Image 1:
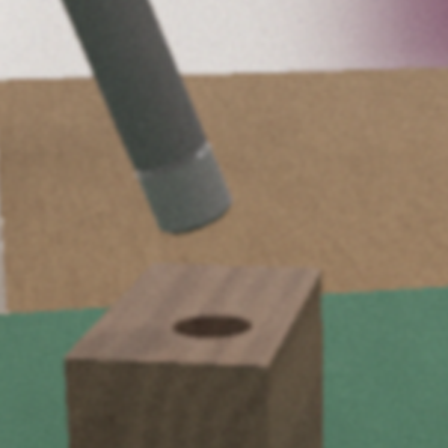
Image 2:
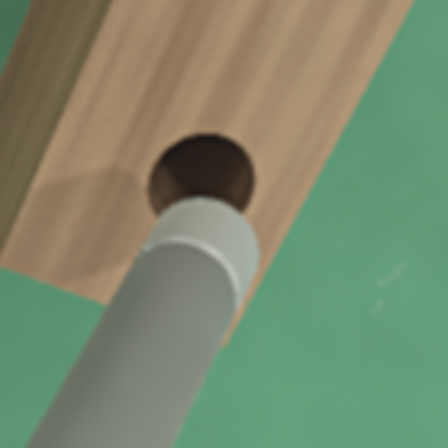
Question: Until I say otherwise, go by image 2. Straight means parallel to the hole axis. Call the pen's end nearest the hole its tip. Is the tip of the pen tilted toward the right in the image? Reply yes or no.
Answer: yes
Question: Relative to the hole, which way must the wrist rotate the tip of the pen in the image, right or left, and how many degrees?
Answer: Left, 20 degrees
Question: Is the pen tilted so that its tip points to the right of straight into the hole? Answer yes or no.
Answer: yes
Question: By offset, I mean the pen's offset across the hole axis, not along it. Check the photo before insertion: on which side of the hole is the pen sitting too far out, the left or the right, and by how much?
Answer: The left, 1.1 mm
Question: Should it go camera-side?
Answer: No.
